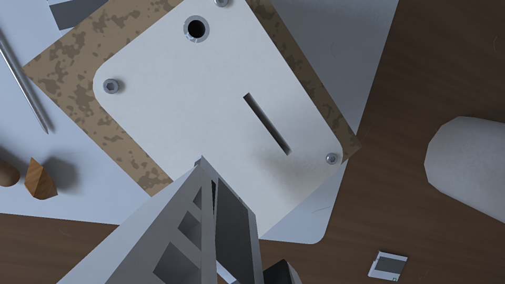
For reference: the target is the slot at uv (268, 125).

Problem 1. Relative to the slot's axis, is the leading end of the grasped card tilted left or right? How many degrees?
Right, 12°
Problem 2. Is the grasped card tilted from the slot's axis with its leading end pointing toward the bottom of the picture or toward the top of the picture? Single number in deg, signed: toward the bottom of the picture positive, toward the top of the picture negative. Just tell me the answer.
-8
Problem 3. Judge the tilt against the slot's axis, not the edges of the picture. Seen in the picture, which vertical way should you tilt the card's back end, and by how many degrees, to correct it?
Up, 8°
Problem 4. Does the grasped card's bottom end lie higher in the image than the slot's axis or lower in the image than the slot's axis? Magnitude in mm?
Lower, 14.2 mm
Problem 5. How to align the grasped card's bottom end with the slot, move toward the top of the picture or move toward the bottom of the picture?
Up
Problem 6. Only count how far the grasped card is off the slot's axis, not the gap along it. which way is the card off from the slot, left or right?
left
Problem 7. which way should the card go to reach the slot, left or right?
right
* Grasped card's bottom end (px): (226, 187)
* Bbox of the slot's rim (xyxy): [242, 92, 292, 156]
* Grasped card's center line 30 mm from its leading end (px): (226, 267)
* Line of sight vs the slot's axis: 22°
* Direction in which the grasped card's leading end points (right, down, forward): [-0.07, -0.38, 0.92]
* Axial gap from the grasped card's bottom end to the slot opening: 11.6 mm
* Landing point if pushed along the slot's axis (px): (218, 173)
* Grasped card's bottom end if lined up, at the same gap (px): (282, 133)
